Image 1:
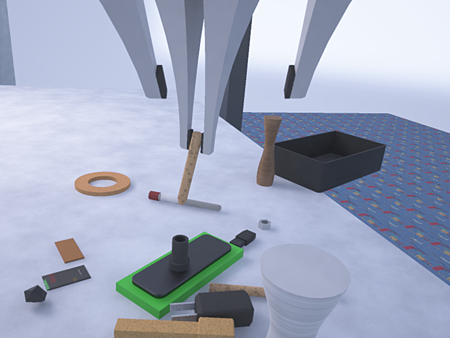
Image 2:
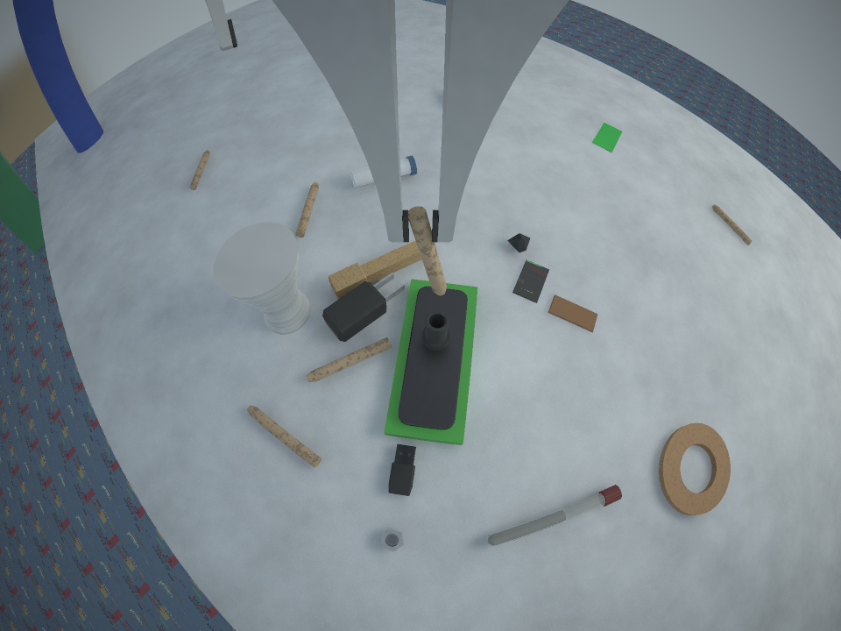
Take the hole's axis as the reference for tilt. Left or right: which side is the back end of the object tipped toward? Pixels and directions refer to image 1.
Right
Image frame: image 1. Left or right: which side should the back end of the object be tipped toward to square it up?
Left
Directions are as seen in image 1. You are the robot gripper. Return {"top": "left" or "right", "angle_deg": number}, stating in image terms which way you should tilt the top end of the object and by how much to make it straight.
{"top": "left", "angle_deg": 9.4}
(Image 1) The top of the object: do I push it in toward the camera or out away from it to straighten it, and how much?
Out away from the camera, 6.6 degrees
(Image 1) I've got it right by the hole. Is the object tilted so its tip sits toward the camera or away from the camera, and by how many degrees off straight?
Tip away from the camera, 6.6°
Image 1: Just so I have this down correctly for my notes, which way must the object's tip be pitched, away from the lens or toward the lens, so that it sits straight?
Toward
